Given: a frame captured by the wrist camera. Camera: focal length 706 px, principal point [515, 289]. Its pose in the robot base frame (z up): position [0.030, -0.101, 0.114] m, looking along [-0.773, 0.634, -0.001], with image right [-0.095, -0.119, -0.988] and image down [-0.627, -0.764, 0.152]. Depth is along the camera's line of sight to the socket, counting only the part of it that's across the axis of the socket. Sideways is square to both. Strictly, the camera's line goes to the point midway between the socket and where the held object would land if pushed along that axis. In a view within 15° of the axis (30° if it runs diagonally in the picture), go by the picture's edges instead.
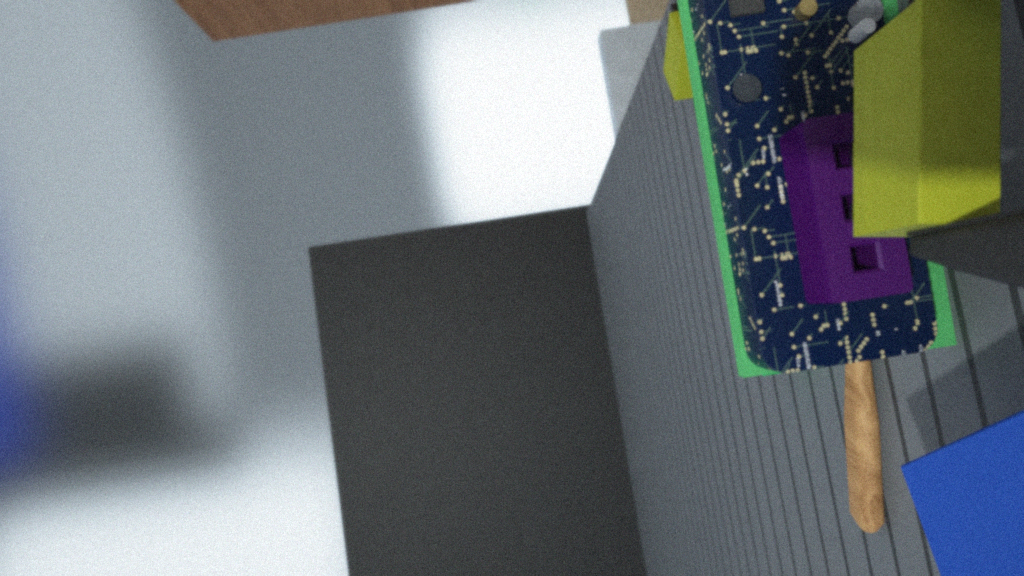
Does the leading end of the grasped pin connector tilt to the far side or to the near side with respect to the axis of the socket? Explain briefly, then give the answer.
If it were straight, the grasped pin connector would be seen about 28° from end-on
It's seen about 25° from end-on
Its rear end leans 28 - 25 = 3° to the near side, so its leading end points to the far side
Final answer: Far side

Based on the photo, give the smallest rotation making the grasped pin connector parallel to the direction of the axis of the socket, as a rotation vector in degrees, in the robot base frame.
[2, 2, 1]

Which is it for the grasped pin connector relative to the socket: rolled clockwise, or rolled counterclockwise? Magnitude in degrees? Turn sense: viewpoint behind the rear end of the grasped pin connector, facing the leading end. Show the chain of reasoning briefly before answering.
Across its leading end, its midline runs from [857, 220] to [857, 94]
Matched to the socket, that would run from [867, 219] to [847, 94]
So it's rolled about 9° clockwise
Final answer: 9° clockwise

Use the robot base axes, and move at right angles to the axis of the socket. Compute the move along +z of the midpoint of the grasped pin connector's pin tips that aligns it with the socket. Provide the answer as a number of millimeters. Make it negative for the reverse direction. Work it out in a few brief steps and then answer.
Move toward the bottom of the picture ≈ 10.0 mm, along [-0.59, -0.78, -0.21]
Move to the far side ≈ 0.0 mm, along [0.13, 0.17, -0.98]
z: 10.0 × -0.21 + 0.0 × -0.98 = -2.1 mm
Final answer: -2.1

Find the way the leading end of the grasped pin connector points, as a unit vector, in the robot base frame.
[-0.78, 0.62, -0.05]
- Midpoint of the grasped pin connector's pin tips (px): [857, 157]
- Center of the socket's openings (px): [857, 205]
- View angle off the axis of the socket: 27°
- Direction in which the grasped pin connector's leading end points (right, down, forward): [0.06, 0.01, 1.00]
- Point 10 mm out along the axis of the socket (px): [879, 198]
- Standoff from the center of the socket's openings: 7.8 mm
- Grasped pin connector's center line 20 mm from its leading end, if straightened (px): [908, 134]
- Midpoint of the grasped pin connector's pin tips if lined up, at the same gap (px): [874, 199]
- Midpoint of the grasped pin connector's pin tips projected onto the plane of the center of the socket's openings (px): [841, 164]
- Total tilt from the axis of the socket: 3°
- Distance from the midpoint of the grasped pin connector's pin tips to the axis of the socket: 10.0 mm
